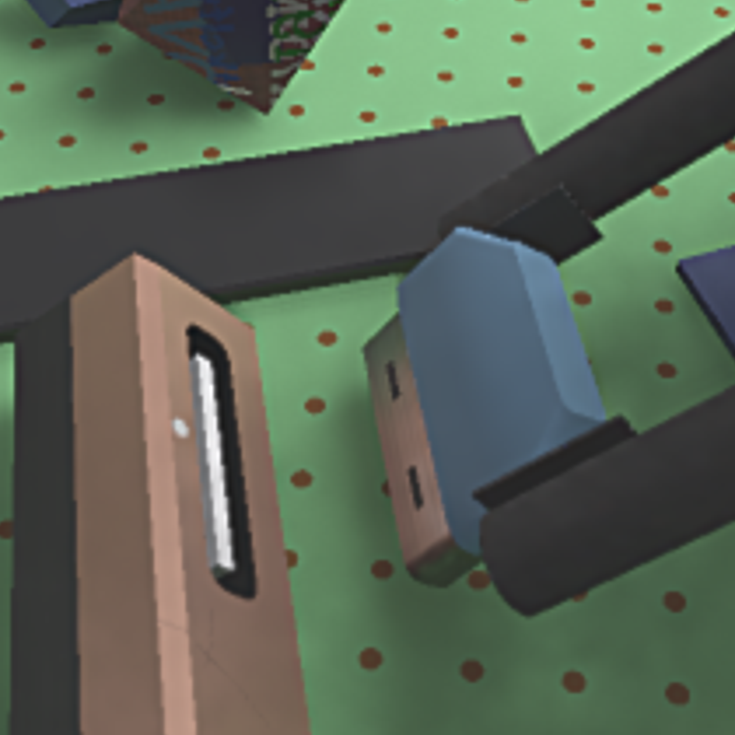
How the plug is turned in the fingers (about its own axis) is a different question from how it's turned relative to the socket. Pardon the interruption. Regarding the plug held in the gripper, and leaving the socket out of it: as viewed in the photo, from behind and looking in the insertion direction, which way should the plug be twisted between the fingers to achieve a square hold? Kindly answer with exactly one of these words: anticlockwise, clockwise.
clockwise
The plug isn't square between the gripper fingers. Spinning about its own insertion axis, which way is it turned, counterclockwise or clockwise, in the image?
counterclockwise
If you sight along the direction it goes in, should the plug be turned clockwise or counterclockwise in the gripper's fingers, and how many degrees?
Clockwise, 12 degrees
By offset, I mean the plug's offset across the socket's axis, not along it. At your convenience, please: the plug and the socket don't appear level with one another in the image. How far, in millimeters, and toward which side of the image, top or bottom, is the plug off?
Toward the bottom, 11 mm
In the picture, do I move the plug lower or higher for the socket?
Move it higher in the picture.
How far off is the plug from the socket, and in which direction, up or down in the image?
11 mm down
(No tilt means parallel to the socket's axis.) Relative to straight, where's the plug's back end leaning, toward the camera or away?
It's leaning toward the camera.
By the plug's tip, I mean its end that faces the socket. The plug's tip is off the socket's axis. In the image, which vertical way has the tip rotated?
Down
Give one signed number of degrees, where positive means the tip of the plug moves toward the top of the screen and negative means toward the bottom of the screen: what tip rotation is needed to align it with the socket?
9
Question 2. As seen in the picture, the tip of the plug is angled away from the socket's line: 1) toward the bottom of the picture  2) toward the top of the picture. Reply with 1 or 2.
1
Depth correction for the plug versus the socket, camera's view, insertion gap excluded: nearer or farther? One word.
nearer
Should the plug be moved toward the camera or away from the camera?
toward the camera
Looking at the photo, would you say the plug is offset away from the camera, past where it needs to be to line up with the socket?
Yes
